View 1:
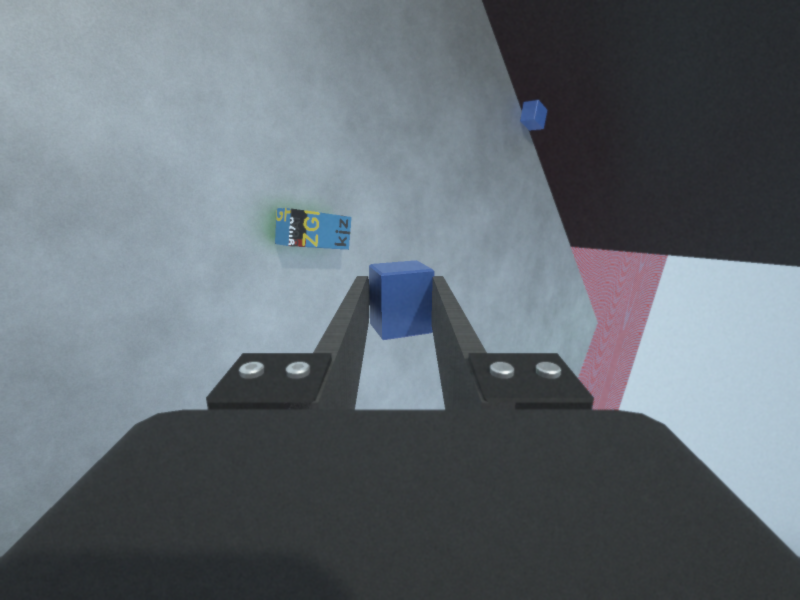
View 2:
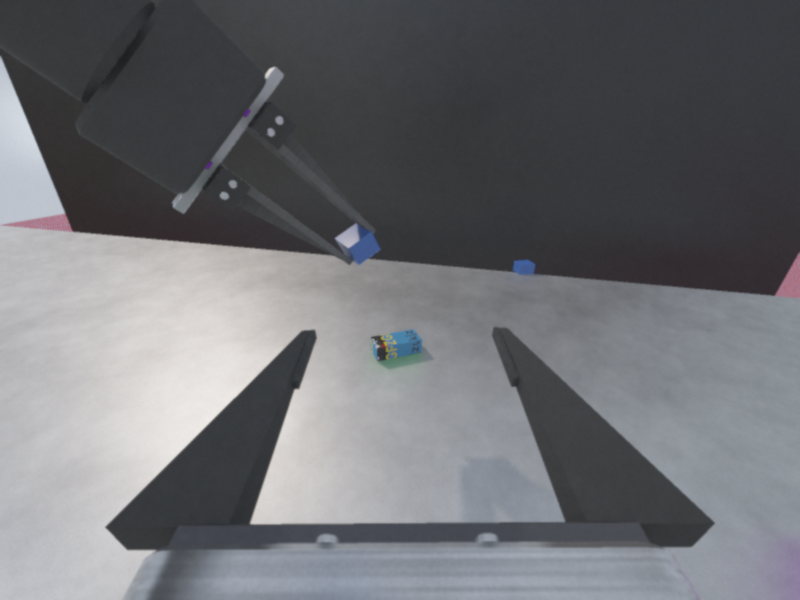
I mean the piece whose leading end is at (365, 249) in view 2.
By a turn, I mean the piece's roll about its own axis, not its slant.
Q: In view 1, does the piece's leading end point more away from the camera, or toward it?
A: away

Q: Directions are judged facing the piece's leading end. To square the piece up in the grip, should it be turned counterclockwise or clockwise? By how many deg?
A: 20° counterclockwise

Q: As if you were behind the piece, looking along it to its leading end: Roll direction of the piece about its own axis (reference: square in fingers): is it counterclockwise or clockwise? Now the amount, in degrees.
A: 20° counterclockwise
